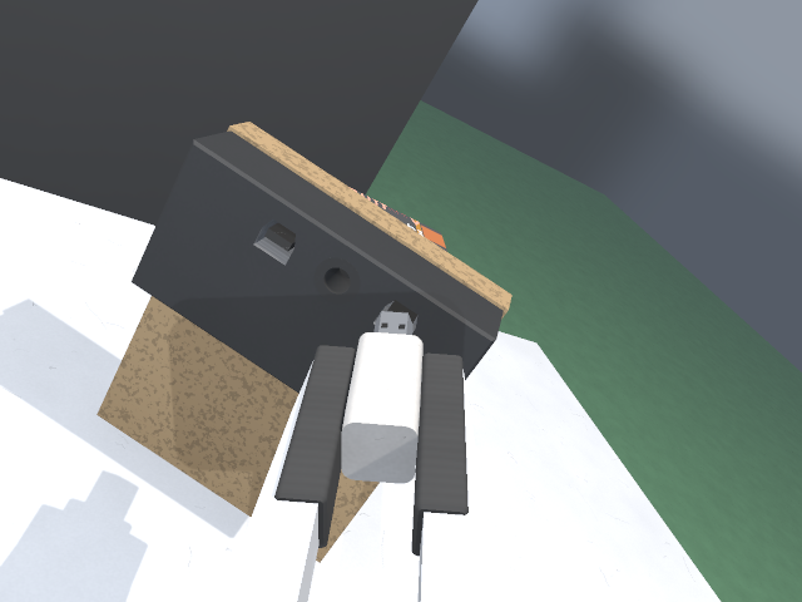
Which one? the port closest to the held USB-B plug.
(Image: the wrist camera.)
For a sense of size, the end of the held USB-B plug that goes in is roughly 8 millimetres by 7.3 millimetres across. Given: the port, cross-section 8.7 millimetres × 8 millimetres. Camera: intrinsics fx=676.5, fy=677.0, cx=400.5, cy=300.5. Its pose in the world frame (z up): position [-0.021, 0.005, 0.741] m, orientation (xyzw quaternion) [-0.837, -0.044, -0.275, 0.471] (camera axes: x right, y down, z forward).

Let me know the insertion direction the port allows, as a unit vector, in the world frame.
[0.46, 0.89, 0.00]

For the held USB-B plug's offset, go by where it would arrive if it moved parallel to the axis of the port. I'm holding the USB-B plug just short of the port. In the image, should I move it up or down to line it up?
down

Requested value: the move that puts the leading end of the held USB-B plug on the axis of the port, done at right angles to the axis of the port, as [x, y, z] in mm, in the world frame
[0.0, 0.0, -2.3]

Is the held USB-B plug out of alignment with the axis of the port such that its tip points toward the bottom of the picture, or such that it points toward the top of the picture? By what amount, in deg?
Up, 10 deg

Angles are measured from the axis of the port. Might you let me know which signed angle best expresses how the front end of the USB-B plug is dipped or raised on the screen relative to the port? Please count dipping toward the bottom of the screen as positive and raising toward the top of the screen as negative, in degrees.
-10°

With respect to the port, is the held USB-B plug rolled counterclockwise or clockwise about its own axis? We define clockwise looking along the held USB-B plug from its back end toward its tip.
Counterclockwise

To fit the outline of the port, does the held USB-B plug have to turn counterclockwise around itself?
No

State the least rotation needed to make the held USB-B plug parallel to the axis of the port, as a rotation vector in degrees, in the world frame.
[-3, 2, -14]

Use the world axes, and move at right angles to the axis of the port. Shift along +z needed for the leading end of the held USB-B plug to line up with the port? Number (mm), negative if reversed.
-2.3

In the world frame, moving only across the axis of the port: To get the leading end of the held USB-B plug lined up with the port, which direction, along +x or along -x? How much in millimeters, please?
0.0 mm

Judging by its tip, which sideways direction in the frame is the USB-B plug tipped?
Left

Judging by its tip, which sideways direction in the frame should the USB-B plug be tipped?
Right

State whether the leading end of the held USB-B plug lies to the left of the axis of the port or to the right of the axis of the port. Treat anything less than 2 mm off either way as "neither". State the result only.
neither

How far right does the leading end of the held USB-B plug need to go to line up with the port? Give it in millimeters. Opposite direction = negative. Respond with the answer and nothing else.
-1.2

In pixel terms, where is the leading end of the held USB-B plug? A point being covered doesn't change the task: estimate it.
[394, 326]

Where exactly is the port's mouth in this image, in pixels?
[397, 320]

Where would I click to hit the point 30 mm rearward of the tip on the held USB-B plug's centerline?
[383, 418]

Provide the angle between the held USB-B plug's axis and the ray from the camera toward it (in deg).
33 deg

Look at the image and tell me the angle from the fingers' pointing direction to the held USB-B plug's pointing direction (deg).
0 deg

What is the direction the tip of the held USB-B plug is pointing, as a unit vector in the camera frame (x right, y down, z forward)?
[0.06, -0.51, 0.86]

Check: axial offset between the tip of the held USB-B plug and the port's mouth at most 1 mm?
No

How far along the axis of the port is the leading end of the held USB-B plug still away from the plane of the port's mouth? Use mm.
8.0 mm

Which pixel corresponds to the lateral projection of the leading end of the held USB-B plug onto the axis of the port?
[388, 334]

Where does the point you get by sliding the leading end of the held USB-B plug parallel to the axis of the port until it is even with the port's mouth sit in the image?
[402, 312]

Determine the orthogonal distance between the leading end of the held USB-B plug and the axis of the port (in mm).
2.3 mm
